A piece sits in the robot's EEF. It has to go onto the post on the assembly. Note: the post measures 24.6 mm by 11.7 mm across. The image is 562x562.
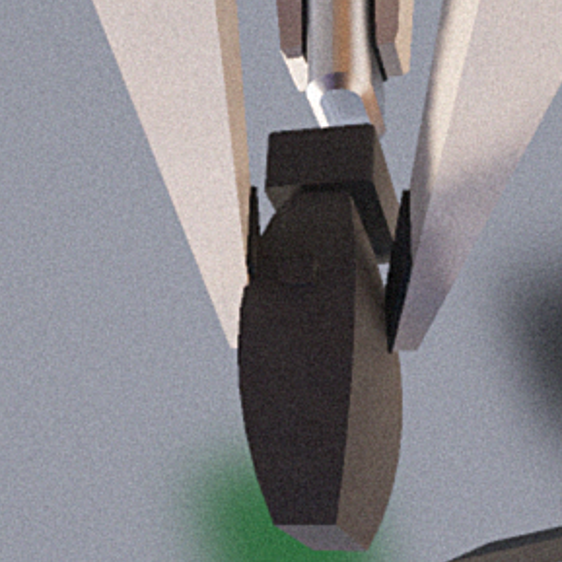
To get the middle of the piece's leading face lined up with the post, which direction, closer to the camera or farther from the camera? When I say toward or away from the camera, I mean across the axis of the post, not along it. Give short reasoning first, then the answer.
Leading end at x=338, y=174, post at x=347, y=121
Gap along the axis ≈ 15.4 mm
Pushed straight on, it lands at x=338, y=98
Its miss has a component of 23.8 px closer to the camera
Scale that way ≈ 3.22 px/mm
Offset = 23.8 / 3.22 = 7.4 mm
=> Farther
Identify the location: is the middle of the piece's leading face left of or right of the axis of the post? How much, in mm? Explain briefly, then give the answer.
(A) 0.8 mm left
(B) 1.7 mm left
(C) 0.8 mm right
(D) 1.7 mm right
Leading end at x=338, y=174, post at x=347, y=121
Gap along the axis ≈ 15.4 mm
Pushed straight on, it lands at x=338, y=98
Its miss has a component of 9.5 px left
Scale that way ≈ 5.56 px/mm
Offset = 9.5 / 5.56 = 1.7 mm
=> B
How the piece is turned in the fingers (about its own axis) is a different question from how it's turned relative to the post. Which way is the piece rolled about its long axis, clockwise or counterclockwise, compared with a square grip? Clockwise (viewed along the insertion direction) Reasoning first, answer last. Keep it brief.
Across its leading end, its midline runs from x=289, y=178 to x=389, y=170
Square in the fingers, that would run from x=288, y=172 to x=389, y=176
So it's rolled about 14° counterclockwise
=> Counterclockwise
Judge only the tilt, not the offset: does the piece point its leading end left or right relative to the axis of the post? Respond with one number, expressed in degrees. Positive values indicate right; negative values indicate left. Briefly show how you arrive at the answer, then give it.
Leading end at x=338, y=174
50 mm back along its center line: x=327, y=460
If it were straight, that would be at x=341, y=460
The difference has a component of 14.6 px left
At about 6.5 px/mm, that's 14.6 / 6.5 = 2.2 mm
Its back end leans asin(2.2 / 50) = 3° that way, so its leading end points right
=> 3
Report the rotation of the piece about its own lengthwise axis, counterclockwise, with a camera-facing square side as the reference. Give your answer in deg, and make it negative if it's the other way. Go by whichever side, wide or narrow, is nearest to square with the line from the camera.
13
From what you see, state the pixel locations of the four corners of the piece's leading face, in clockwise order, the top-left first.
x=266, y=131, x=374, y=121, x=401, y=212, x=309, y=218
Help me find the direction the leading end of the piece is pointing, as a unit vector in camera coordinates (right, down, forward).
[0.05, -0.95, 0.32]
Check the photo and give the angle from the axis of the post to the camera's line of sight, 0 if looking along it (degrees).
57
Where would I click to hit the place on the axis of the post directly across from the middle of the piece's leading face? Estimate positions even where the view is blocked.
x=348, y=195
